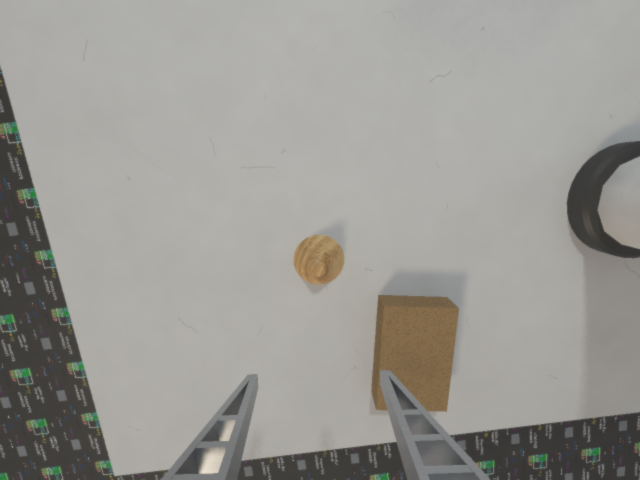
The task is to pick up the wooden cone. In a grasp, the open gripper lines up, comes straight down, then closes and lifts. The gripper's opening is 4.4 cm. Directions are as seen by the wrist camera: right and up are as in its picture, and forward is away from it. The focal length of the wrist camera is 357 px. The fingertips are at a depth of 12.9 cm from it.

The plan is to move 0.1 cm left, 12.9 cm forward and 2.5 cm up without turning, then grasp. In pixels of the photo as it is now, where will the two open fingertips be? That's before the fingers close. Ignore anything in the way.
(287, 275) and (348, 274)

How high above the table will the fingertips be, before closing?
3.7 cm

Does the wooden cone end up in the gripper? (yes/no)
no

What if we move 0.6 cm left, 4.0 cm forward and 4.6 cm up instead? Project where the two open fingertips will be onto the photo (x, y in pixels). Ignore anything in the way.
(260, 249) and (353, 246)

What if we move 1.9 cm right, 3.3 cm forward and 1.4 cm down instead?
(312, 383) and (409, 380)
